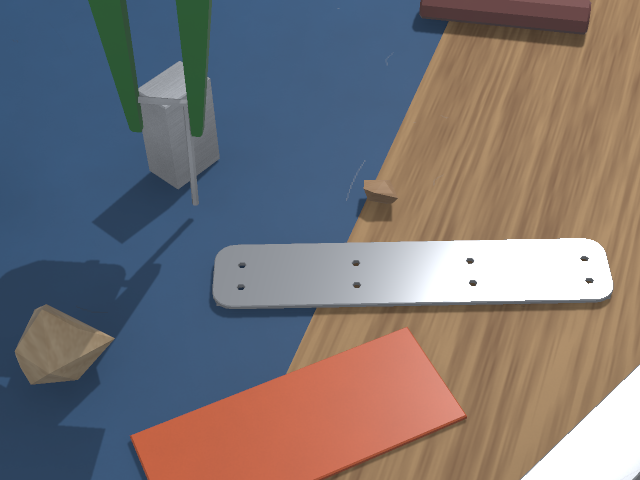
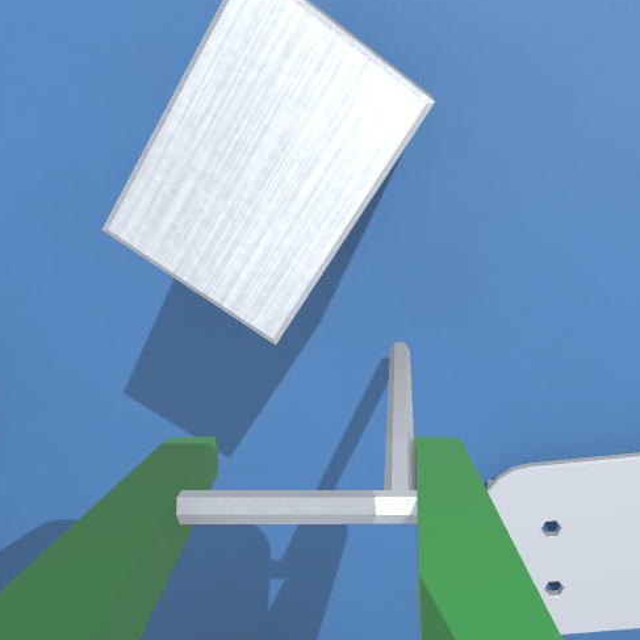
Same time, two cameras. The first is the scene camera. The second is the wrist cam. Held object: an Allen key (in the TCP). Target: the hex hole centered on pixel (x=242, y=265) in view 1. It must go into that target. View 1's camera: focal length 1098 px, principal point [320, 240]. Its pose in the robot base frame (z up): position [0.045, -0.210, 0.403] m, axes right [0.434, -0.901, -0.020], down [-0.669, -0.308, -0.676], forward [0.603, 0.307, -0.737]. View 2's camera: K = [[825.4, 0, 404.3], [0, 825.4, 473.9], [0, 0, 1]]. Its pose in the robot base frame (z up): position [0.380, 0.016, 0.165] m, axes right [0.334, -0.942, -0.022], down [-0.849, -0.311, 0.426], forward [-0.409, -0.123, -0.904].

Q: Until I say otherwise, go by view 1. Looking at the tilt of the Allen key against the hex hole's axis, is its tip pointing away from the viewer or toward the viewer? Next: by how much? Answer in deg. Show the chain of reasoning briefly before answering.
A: If it were straight, the Allen key would be seen about 45° from end-on
It's seen about 47° from end-on
Its rear end leans 47 - 45 = 2° away from the viewer, so its tip points toward the viewer
So: Toward, 2°

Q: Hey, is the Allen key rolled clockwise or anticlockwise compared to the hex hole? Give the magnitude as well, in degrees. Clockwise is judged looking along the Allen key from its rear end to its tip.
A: Clockwise, 7°

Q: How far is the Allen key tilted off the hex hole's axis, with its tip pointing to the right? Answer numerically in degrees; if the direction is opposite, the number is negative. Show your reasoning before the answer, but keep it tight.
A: Tip at [195, 203]
50 mm back along its center line: [187, 120]
If it were straight, that would be at [183, 123]
The difference has a component of 4.4 px to the right
At about 2.3 px/mm, that's 4.4 / 2.3 = 1.9 mm
Its rear end leans asin(1.9 / 50) = 2° that way, so its tip points to the left
So: -2

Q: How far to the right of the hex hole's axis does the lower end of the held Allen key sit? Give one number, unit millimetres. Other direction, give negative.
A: -17.5

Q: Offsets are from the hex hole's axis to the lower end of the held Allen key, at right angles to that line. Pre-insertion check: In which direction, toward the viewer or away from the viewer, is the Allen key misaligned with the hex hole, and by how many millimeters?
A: Away from the viewer, 40.0 mm

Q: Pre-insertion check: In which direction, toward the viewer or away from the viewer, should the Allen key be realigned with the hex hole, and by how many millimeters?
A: Toward the viewer, 40.0 mm

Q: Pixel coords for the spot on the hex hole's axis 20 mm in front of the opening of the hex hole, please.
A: [238, 234]

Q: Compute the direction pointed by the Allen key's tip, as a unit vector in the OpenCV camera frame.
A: [-0.01, 0.70, 0.71]

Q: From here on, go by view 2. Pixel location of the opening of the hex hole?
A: [551, 529]

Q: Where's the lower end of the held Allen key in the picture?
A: [399, 350]

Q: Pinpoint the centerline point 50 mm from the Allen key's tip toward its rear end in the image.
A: [399, 468]

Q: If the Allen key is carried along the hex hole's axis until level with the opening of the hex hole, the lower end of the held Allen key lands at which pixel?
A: [400, 346]

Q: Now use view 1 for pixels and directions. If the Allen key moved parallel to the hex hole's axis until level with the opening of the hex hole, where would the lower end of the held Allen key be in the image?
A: [196, 207]

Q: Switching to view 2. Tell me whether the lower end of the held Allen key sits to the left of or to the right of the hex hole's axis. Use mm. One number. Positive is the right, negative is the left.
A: -20.9

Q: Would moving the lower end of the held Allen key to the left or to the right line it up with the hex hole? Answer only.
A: Right

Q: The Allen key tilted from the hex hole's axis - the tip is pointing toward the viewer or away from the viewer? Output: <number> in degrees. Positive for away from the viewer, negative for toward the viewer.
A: 2

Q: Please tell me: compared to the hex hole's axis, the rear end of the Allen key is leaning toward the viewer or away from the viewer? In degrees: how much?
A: Toward, 2°
